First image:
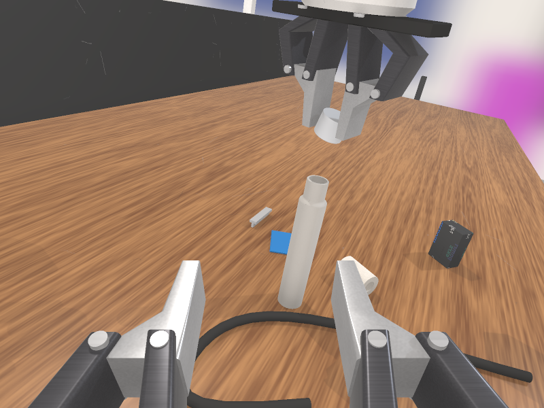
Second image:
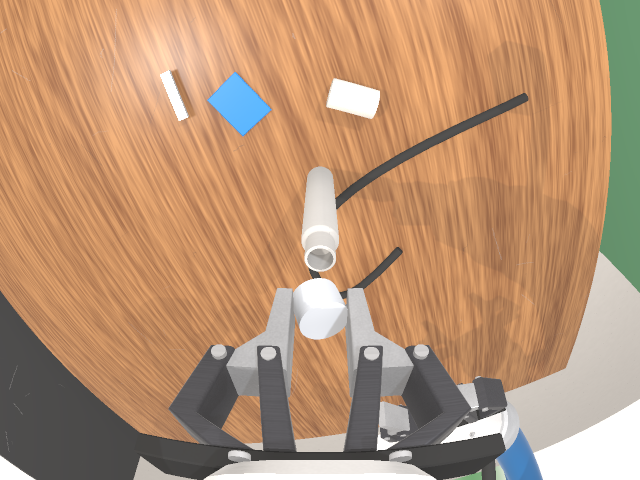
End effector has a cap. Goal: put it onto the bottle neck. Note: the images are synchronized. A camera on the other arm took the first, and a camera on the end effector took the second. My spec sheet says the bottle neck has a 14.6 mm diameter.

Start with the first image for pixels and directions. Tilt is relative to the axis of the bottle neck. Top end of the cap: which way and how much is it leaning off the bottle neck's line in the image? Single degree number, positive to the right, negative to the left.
14°
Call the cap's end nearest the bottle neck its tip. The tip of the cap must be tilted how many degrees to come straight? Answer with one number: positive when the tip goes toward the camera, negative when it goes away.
+10°
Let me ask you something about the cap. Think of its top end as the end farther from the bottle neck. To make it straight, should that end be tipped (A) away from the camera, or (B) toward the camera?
A
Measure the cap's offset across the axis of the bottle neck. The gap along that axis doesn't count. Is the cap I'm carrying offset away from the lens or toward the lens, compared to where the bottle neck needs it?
It's offset away from the lens.
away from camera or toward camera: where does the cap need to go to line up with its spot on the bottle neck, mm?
toward camera, 3.3 mm
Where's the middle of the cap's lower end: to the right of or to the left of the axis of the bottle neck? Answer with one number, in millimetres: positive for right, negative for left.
-0.7
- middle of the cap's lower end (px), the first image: [327, 135]
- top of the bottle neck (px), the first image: [318, 179]
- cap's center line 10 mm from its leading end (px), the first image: [334, 121]
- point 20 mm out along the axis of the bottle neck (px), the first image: [324, 150]
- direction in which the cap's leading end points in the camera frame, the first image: [-0.34, 0.72, 0.61]
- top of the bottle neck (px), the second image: [320, 259]
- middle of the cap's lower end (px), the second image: [314, 296]
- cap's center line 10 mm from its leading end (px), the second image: [321, 314]
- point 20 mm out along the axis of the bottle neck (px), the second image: [320, 287]
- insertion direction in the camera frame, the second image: [0.00, -0.52, 0.85]
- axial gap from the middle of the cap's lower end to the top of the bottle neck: 28.9 mm
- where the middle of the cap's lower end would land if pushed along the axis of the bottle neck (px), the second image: [315, 254]
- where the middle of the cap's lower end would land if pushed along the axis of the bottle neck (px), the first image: [317, 177]
